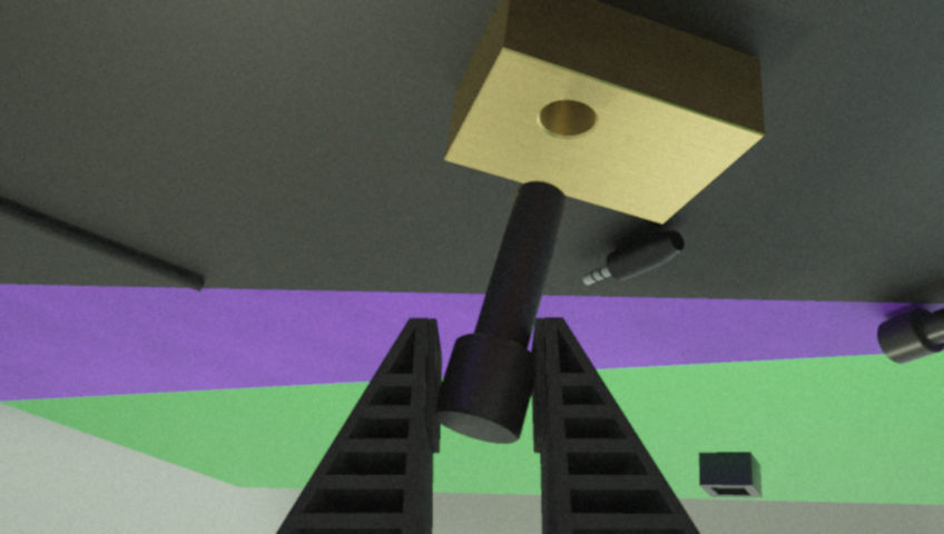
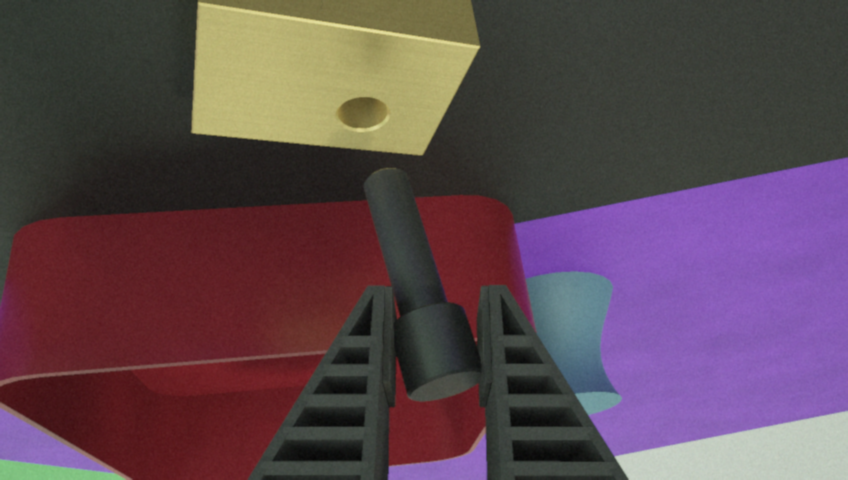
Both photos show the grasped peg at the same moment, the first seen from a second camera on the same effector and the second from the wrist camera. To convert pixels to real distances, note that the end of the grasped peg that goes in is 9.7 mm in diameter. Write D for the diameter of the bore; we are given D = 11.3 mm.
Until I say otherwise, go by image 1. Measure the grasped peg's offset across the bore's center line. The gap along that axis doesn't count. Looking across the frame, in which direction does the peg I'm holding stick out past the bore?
To the left.

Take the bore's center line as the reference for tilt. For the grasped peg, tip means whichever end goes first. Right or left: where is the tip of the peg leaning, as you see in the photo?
right
